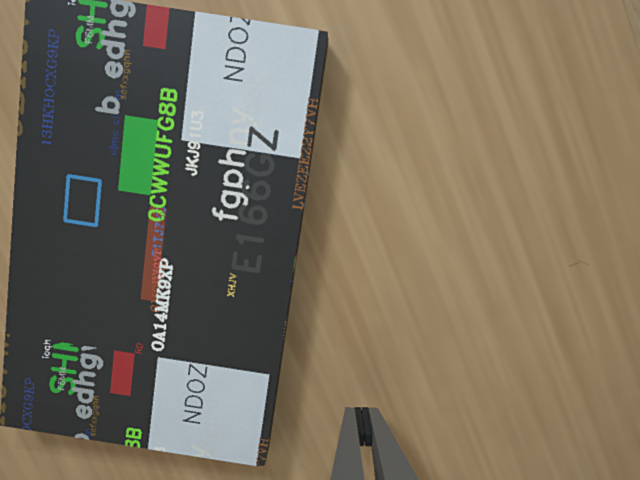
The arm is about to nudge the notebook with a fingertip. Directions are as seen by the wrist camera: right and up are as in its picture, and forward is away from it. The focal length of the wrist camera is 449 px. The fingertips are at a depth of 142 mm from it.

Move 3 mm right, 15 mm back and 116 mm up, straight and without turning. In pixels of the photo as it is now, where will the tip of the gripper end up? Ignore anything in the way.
(377, 24)

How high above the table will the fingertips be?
7 mm

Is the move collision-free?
Yes
